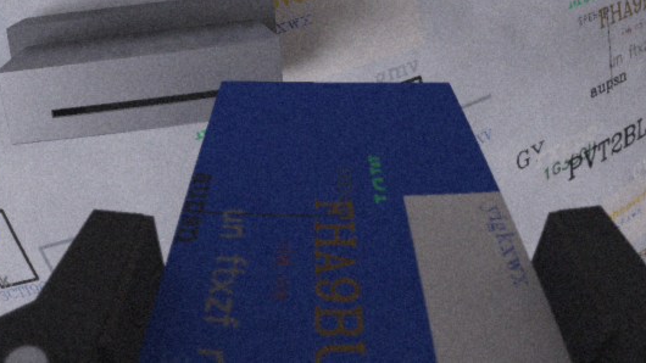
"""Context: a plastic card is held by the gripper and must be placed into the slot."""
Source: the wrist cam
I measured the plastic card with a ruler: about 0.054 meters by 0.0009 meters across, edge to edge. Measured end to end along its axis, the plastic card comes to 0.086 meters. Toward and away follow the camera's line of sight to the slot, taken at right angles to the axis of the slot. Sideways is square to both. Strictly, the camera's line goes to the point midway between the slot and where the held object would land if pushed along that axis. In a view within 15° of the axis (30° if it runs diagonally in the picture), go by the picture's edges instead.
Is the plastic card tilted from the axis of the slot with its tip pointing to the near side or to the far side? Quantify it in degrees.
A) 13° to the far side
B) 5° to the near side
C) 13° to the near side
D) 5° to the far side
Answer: B
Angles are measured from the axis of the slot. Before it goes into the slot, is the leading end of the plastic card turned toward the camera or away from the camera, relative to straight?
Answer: toward
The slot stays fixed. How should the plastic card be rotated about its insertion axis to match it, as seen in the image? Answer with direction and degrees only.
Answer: counterclockwise 3 degrees
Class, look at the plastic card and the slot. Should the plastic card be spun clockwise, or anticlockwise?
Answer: anticlockwise
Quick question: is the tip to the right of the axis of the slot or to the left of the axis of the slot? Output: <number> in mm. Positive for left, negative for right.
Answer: -41.9
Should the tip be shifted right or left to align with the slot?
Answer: left
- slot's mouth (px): (153, 102)
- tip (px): (336, 83)
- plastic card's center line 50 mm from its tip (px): (349, 234)
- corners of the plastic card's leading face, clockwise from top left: (227, 80), (443, 81), (442, 84), (227, 83)
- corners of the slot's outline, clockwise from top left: (54, 110), (254, 85), (254, 92), (55, 117)
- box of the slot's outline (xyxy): [54, 85, 254, 117]
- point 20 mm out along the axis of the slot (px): (153, 127)
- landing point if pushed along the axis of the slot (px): (312, 64)
